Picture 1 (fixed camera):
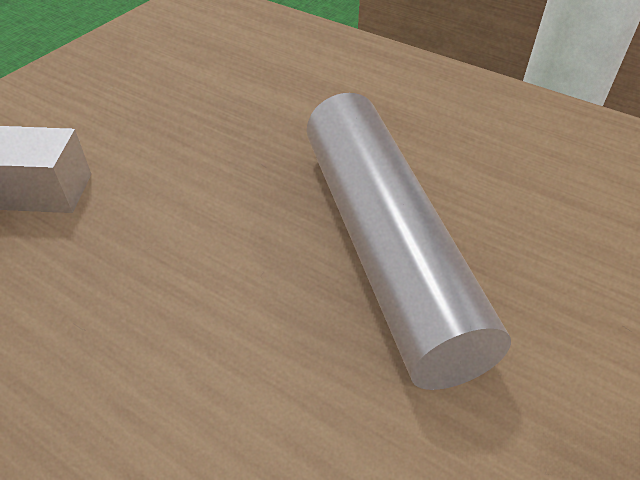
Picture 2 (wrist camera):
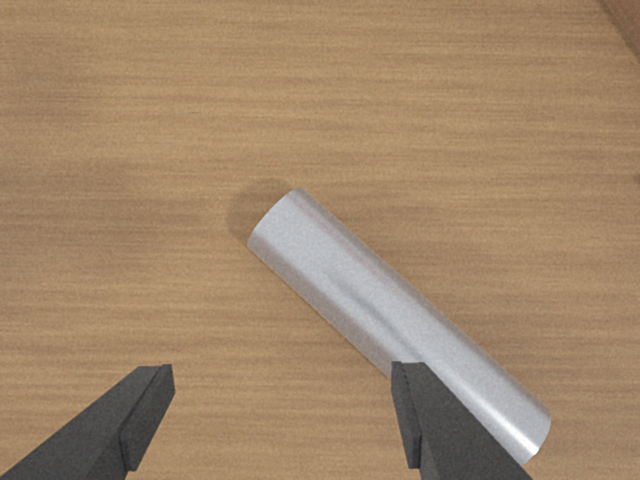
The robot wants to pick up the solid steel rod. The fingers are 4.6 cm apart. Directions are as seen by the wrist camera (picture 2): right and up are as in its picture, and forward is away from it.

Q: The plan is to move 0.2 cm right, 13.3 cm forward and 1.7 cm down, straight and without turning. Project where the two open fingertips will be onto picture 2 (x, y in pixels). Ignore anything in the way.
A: (263, 332) and (354, 330)

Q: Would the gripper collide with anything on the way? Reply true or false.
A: true

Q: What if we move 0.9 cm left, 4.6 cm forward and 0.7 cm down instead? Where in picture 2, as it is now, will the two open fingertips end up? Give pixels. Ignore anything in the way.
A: (192, 356) and (338, 354)

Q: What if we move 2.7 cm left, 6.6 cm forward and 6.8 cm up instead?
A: (157, 131) and (285, 128)

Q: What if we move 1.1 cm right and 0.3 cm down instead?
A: (226, 389) and (442, 386)

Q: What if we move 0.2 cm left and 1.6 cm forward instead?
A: (185, 356) and (371, 353)
